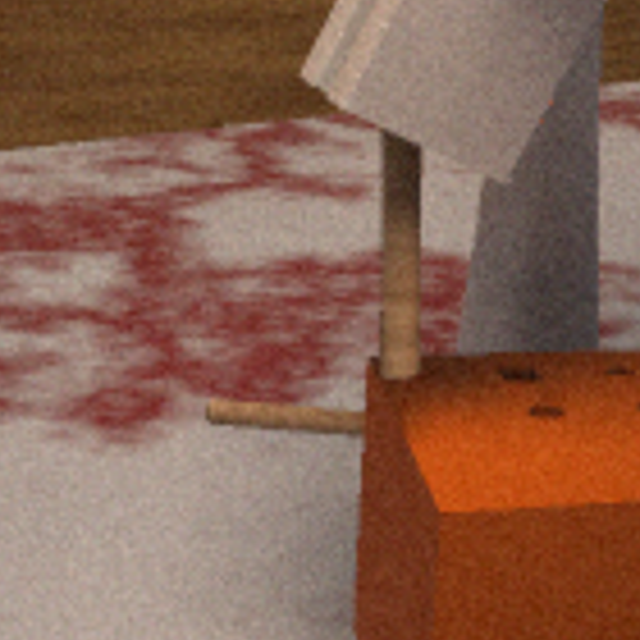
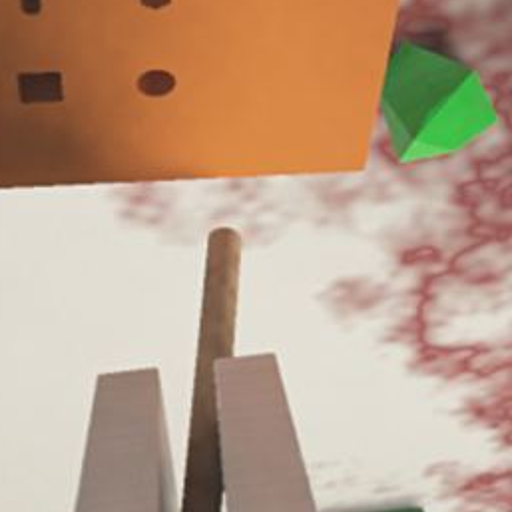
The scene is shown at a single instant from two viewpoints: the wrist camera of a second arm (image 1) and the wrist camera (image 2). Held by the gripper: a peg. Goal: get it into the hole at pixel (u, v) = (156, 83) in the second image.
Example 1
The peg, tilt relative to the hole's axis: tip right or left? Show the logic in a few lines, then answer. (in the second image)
Tip at (225, 234)
30 mm back along its center line: (208, 433)
If it were straight, that would be at (248, 431)
The difference has a component of 40.4 px left
At about 8.2 px/mm, that's 40.4 / 8.2 = 4.9 mm
Its rear end leans asin(4.9 / 30) = 9° that way, so its tip points right
Answer: Right

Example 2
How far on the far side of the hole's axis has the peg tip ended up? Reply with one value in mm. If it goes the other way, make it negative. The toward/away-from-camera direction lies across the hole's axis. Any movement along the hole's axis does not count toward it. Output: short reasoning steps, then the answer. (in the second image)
The second image: tip at (225, 234), hole at (156, 83)
The first image: tip at (399, 378), hole at (546, 411)
Let g be the gap along the axis, d the offset away from the second image's camera, and s the offset to the right in the second image
s ≈ 7.3 mm
In the second image it looks 21.7 mm out along the axis: 0.72 g + 0.7 d - 0.02 s = 21.7
In the first image it looks 3.0 mm out along the axis: 0.94 g - 0.12 d - 0.33 s = 3.0
Solving: g = 8.6 mm, d = 22.4 mm
Answer: 22.4
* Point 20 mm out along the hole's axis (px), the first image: (557, 270)
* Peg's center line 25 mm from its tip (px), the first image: (401, 179)
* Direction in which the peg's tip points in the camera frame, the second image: [0.05, -0.74, 0.67]
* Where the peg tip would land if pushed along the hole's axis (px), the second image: (219, 185)
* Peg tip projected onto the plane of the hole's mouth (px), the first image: (396, 444)

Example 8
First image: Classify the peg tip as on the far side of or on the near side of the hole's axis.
Near side
